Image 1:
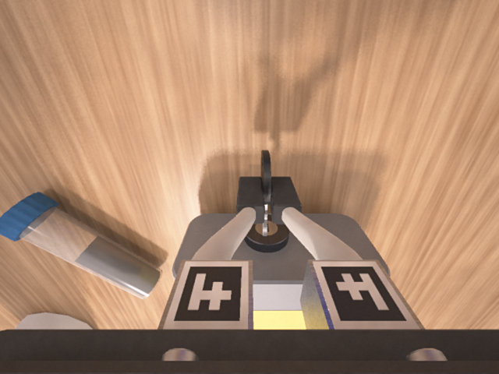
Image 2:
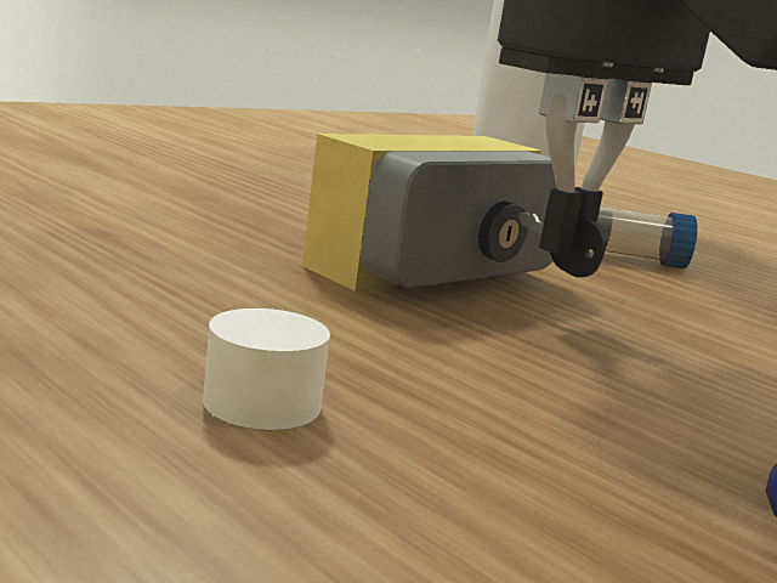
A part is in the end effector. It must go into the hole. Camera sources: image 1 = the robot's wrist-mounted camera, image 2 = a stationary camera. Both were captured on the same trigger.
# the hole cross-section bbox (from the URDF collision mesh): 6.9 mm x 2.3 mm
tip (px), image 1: (264, 235)
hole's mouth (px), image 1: (266, 227)
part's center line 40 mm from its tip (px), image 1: (265, 158)
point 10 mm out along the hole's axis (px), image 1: (267, 213)
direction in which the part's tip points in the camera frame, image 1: [0.02, 0.94, 0.35]
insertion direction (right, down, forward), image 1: [0.00, 0.87, 0.50]
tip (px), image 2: (520, 214)
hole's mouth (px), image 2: (508, 233)
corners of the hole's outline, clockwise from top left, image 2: (508, 226), (512, 225), (509, 241), (505, 241)
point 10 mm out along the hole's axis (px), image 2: (526, 239)
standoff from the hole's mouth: 2.9 mm
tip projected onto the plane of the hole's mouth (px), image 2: (514, 212)
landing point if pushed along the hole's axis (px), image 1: (264, 239)

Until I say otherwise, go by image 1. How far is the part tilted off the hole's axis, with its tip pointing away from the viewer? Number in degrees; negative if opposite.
-9

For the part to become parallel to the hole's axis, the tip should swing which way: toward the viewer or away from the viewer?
away

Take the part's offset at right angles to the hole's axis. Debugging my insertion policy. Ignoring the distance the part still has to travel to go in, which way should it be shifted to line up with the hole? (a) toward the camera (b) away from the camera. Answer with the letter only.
b

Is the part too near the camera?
Yes

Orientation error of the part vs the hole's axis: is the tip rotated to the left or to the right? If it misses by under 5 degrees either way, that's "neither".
neither

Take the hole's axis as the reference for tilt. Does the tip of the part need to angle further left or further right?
Further left

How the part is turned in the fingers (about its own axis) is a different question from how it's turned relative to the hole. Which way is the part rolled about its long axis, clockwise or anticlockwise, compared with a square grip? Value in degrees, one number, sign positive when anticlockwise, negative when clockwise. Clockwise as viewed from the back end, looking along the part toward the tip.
0

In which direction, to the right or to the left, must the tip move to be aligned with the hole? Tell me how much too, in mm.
right, 0.6 mm

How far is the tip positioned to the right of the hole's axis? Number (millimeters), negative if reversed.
-0.6

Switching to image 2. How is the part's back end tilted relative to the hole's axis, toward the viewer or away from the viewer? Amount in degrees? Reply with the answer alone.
away, 3 degrees

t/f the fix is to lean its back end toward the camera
true

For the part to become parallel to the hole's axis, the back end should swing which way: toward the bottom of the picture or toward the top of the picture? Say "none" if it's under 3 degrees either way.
up
